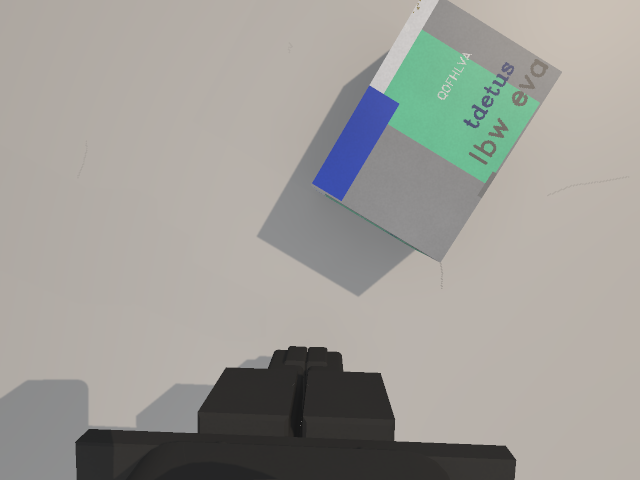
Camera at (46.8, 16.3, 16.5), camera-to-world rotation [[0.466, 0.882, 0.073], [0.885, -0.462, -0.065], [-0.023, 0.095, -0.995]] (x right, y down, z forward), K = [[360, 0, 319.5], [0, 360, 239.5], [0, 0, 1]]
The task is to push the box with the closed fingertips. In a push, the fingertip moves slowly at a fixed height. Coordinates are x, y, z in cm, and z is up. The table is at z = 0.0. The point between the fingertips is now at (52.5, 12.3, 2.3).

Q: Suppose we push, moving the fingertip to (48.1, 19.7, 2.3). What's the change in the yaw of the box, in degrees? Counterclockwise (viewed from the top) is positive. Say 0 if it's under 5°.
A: 20
